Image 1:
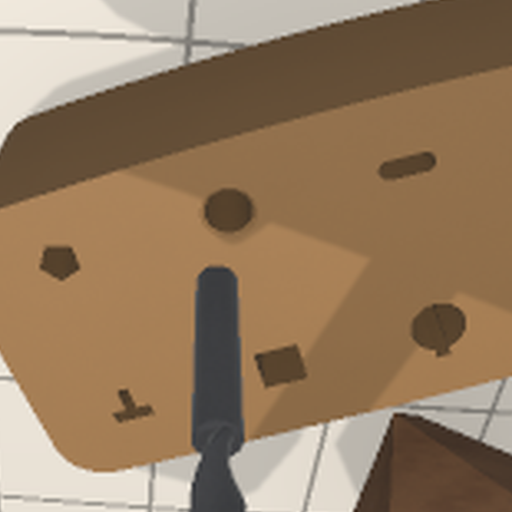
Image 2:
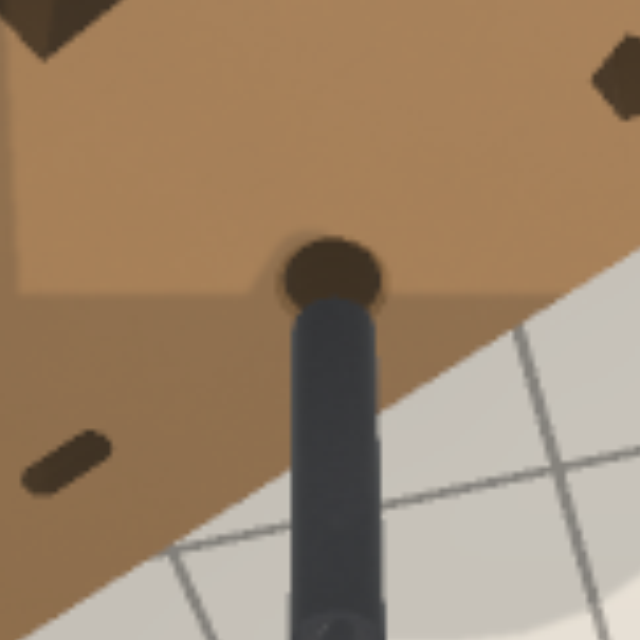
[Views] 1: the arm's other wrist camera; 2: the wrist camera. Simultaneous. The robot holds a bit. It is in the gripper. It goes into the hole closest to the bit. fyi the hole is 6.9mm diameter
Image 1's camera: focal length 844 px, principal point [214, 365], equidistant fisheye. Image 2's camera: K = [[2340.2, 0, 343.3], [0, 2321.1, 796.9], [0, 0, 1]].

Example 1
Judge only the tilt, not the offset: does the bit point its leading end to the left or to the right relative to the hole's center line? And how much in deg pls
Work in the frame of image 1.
1° right

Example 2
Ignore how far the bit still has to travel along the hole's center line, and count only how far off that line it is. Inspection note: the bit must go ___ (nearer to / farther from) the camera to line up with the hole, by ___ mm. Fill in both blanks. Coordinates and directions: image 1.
Nearer to, 4 mm

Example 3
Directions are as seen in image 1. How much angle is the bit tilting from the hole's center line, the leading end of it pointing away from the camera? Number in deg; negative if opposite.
0

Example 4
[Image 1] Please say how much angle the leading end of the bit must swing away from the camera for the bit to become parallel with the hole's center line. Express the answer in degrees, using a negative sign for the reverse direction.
0
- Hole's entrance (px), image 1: [228, 213]
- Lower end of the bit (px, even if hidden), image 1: [216, 280]
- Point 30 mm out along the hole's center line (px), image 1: [235, 341]
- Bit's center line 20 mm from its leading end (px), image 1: [217, 376]
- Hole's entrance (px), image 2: [332, 284]
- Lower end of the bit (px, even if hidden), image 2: [333, 327]
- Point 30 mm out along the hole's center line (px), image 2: [329, 570]
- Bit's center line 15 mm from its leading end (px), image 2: [335, 473]
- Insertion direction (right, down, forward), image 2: [0.00, -0.74, 0.68]
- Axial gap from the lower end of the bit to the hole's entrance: 1.1 cm
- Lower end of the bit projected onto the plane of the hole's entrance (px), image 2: [334, 230]
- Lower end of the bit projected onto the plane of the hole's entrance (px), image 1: [215, 238]
